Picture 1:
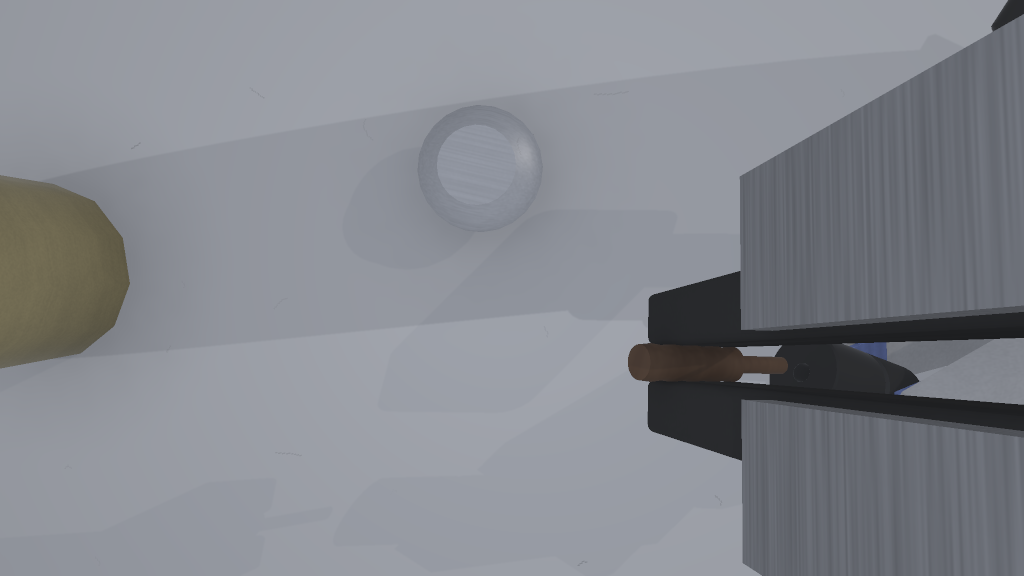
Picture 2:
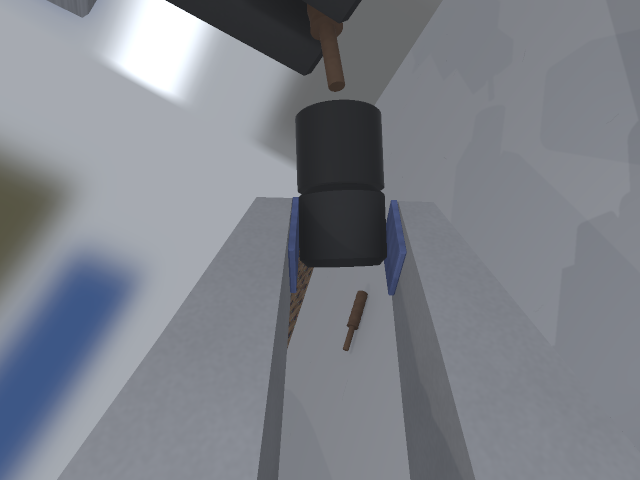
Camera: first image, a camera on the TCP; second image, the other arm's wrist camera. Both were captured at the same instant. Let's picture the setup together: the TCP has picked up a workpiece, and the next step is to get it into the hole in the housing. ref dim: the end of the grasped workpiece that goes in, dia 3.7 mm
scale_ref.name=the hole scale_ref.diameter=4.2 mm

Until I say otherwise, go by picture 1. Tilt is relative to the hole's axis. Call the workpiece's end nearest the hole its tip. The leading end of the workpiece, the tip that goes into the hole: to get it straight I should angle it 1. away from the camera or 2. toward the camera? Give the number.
2
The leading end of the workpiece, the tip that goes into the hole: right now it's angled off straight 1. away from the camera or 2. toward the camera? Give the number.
1
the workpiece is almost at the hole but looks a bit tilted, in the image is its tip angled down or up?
its tip is angled up.
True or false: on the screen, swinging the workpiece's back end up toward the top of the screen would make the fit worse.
False
